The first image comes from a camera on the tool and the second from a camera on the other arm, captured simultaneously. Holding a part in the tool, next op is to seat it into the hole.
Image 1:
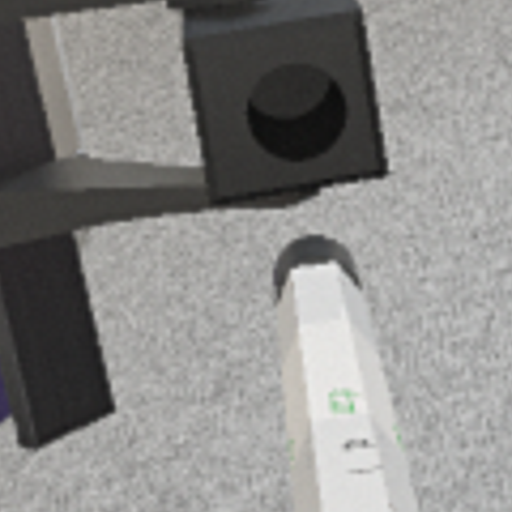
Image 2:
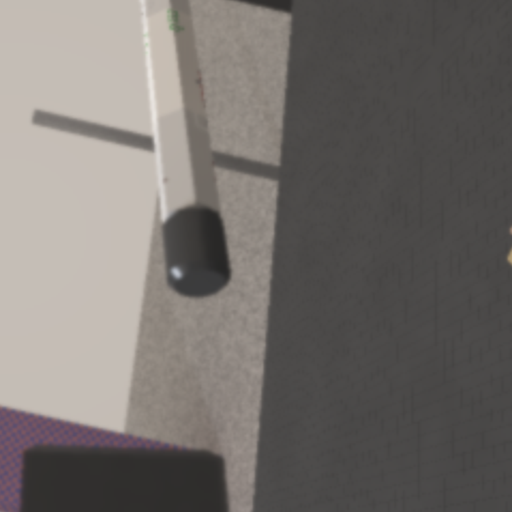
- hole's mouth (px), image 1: (296, 112)
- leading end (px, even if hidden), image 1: (314, 272)
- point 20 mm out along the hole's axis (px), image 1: (307, 149)
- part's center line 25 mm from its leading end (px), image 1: (326, 343)
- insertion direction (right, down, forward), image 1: [0.01, -0.15, 0.99]
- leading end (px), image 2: (199, 284)
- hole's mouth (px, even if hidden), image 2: (120, 485)
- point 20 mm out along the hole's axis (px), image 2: (118, 346)
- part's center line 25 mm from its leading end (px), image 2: (183, 153)
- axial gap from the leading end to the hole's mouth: 2.96 cm
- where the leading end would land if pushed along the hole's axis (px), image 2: (216, 484)
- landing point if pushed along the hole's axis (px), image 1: (298, 201)
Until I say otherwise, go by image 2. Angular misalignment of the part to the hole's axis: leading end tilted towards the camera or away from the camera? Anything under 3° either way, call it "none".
none
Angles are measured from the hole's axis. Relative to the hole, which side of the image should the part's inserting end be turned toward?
Left
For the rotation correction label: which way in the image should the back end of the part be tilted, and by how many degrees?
Right, 2°
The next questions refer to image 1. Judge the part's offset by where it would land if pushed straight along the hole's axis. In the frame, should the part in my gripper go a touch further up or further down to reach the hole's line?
up
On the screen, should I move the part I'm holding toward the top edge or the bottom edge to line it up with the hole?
top
